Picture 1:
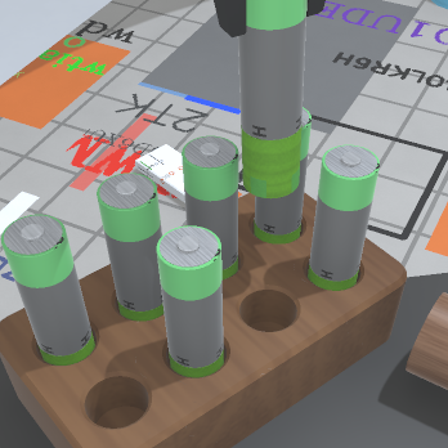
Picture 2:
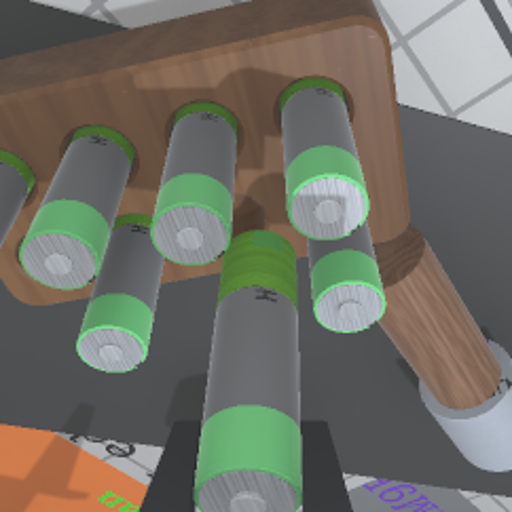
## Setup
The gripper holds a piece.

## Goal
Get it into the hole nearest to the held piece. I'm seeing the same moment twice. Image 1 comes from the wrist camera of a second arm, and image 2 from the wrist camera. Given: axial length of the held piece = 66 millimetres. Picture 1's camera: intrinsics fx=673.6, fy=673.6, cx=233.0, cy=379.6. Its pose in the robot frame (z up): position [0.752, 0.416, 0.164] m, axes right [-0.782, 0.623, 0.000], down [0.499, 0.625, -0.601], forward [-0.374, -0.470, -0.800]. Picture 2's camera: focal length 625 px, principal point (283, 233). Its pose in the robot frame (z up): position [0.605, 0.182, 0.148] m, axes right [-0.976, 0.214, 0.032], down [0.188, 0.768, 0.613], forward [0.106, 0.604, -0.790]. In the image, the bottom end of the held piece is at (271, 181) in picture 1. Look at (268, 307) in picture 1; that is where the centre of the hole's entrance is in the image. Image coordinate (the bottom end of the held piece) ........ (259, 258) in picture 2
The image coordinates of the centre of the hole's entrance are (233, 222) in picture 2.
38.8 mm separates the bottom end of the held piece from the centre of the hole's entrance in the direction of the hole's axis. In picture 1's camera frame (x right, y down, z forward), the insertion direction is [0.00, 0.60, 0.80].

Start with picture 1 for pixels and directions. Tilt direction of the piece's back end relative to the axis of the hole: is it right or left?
left
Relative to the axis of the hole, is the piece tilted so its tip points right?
yes
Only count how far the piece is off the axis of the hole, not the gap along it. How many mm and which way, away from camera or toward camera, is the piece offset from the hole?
19.5 mm away from the camera.
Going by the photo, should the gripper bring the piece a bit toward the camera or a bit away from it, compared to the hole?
A bit toward the camera, 19.5 mm.
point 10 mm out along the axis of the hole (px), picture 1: (269, 287)
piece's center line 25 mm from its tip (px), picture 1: (271, 110)
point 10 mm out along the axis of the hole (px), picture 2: (232, 242)
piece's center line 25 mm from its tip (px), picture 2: (256, 329)
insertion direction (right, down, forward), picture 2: [-0.03, -0.61, 0.79]
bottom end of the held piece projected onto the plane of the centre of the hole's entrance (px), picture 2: (259, 175)
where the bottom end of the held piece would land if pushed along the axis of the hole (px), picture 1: (266, 269)
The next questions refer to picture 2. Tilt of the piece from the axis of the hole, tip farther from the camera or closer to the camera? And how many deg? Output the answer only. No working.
1° farther
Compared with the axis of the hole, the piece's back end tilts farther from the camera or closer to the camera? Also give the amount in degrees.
1° closer
